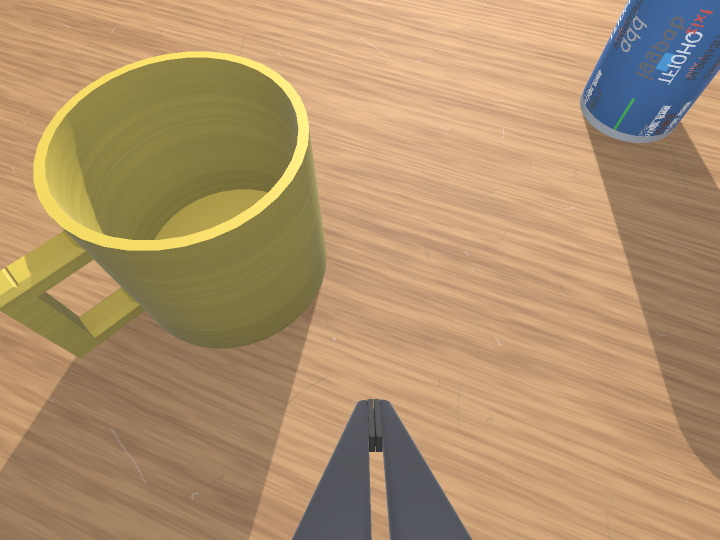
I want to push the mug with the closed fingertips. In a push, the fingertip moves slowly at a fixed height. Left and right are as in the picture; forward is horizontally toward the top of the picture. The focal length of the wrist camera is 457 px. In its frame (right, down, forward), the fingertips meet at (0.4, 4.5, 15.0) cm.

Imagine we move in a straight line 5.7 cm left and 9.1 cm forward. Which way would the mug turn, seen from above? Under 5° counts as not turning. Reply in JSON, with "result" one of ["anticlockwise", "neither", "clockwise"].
{"result": "anticlockwise"}

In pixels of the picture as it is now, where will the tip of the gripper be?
(237, 190)

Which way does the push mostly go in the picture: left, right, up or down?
up

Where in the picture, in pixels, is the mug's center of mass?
(204, 229)

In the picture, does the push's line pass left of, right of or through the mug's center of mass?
Right of it
